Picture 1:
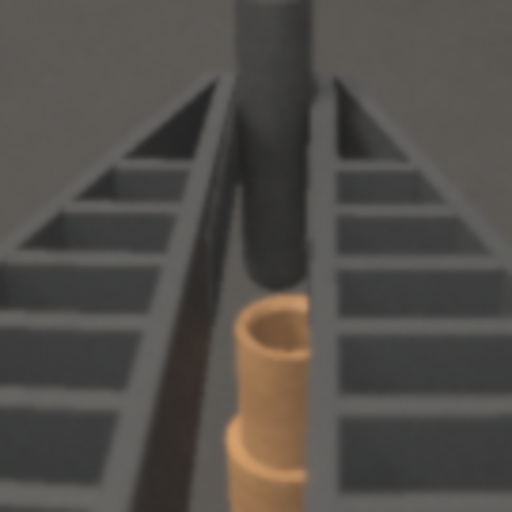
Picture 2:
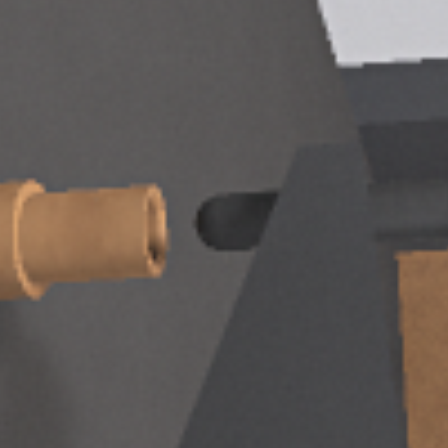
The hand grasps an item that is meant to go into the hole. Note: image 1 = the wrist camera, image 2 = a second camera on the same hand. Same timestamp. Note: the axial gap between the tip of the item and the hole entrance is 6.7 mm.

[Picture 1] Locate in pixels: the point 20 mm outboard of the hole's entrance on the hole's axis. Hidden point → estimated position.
x=288, y=188
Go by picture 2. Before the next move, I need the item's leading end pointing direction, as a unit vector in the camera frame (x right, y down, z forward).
[-1.00, 0.07, 0.07]
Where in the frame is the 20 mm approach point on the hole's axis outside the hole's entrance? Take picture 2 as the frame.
x=285, y=222
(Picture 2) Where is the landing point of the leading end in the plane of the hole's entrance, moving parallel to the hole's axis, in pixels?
x=153, y=227
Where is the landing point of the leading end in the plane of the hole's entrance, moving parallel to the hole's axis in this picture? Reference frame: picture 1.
x=279, y=329
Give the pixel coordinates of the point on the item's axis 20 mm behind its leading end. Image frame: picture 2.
x=328, y=215
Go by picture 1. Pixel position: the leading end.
x=278, y=285
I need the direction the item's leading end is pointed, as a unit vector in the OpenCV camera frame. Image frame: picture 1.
[-0.01, 0.90, 0.44]
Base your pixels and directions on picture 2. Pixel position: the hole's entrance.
x=155, y=230
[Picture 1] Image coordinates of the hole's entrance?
x=290, y=325
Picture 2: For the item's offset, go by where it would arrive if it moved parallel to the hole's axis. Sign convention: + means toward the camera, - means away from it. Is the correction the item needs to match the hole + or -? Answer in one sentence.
The correction is -.
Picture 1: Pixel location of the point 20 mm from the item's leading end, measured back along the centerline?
x=275, y=140
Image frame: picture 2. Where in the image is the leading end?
x=196, y=224
